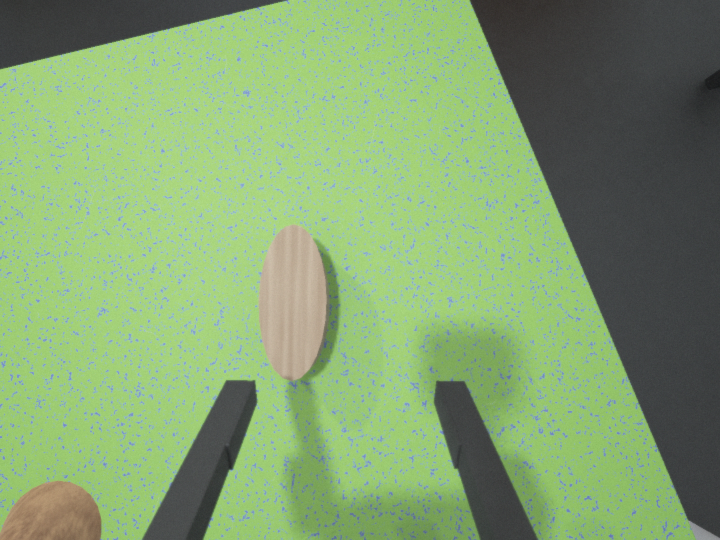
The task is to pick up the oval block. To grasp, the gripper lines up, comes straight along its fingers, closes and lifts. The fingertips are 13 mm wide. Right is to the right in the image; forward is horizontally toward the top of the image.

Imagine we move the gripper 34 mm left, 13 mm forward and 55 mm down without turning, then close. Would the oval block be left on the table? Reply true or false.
false

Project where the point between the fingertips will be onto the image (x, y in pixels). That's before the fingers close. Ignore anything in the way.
[292, 352]

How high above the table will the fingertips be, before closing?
18 mm

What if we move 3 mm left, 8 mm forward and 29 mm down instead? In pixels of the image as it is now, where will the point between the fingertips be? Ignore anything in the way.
[341, 365]

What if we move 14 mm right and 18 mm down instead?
[374, 384]

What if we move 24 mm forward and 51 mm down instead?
[347, 335]

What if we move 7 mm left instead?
[331, 391]

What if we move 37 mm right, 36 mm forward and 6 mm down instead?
[422, 313]

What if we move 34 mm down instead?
[347, 380]

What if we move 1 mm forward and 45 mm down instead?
[347, 375]

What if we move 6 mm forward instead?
[346, 377]
